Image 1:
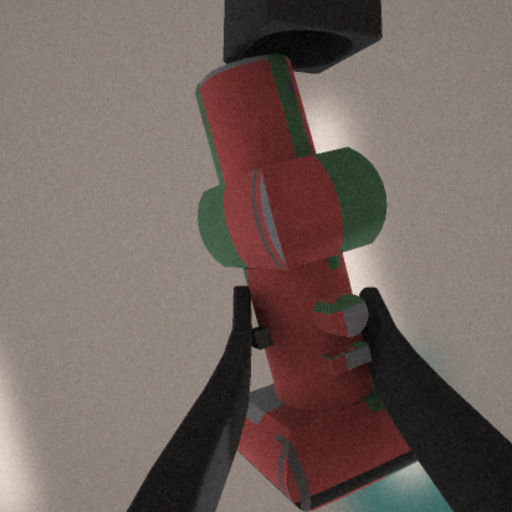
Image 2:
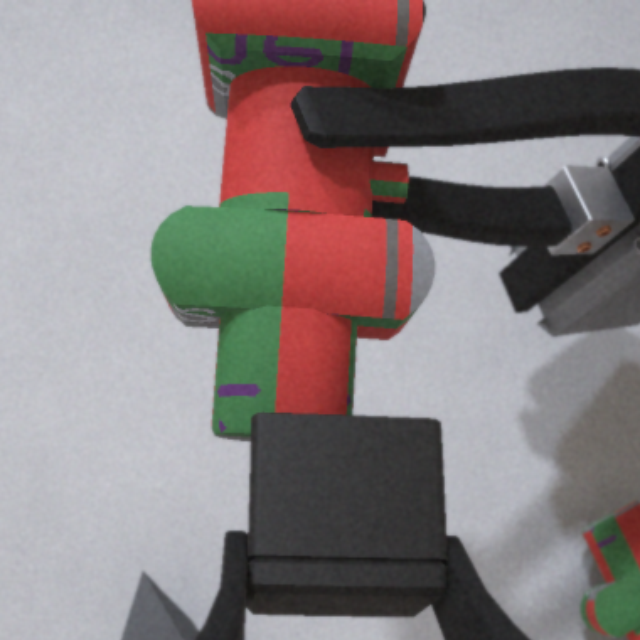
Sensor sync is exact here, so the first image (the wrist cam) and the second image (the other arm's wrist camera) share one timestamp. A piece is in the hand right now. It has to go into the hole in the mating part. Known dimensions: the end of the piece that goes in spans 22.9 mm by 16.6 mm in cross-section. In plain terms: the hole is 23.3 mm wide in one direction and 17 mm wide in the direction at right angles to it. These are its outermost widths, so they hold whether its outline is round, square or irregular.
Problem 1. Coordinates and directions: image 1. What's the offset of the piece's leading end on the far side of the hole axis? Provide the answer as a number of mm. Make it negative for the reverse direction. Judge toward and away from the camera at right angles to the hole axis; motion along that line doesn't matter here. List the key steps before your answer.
Image 1: tip at (240, 73), hole at (297, 51)
Image 2: tip at (280, 439), hole at (340, 440)
Let g be the gap along the axis, d the offset away from image 1's camera, and s the offset to the right in image 1
s ≈ -10.6 mm
In image 1 it looks 4.3 mm out along the axis: 0.95 g + 0.3 d + 0.01 s = 4.3
In image 2 it looks -9.7 mm across the axis (right is positive): -0.89 d + 0.45 s = -9.7
Solving: g = 2.9 mm, d = 5.5 mm
=> 5.5
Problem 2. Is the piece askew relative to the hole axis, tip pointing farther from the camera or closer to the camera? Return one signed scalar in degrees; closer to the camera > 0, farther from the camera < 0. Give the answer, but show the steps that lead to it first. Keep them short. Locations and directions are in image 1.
If it were straight, the piece would be seen about 75° from end-on
It's seen about 78° from end-on
Its tail end leans 78 - 75 = 3° farther from the camera, so its tip points closer to the camera
=> 3
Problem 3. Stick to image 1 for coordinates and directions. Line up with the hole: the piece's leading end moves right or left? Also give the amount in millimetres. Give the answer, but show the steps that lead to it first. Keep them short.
Tip at (240, 73), hole at (297, 51)
Gap along the axis ≈ 2.9 mm
Pushed straight in, it lands at (240, 58)
Its miss has a component of 56.9 px left
Scale that way ≈ 5.36 px/mm
Offset = 56.9 / 5.36 = 10.6 mm
=> right, 10.6 mm
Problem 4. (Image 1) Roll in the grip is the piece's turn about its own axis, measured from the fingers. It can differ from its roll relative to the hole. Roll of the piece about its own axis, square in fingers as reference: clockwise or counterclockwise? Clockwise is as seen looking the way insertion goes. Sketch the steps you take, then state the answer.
Across its tip, its midline runs from (201, 80) to (277, 66)
Square in the fingers, that would run from (200, 83) to (280, 63)
So it's rolled about 18° clockwise
=> clockwise
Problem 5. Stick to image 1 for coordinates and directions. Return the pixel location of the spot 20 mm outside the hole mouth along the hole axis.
(297, 158)
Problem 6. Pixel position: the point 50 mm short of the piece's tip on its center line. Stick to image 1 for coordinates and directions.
(307, 323)
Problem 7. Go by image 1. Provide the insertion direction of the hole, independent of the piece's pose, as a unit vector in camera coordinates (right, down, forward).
[0.02, -1.00, -0.05]
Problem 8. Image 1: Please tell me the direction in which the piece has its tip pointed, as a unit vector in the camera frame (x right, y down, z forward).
[-0.26, -0.96, -0.09]
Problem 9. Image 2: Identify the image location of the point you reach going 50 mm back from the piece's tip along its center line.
(298, 156)
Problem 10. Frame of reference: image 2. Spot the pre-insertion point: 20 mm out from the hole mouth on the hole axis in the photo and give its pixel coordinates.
(338, 325)
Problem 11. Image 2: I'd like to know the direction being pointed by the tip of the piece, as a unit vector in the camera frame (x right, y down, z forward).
[-0.07, 1.00, -0.03]
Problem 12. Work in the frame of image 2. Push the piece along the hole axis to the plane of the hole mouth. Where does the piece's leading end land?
(280, 456)
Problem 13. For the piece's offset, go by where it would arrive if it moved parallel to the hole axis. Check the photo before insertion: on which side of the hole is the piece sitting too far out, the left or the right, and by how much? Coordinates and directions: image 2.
The left, 9.4 mm
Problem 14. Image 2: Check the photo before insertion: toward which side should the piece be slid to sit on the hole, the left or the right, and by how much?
The right, 9.4 mm
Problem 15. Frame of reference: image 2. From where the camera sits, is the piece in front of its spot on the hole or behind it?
behind
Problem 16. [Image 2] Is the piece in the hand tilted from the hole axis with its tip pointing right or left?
left
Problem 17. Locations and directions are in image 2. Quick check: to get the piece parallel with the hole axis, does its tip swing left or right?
right
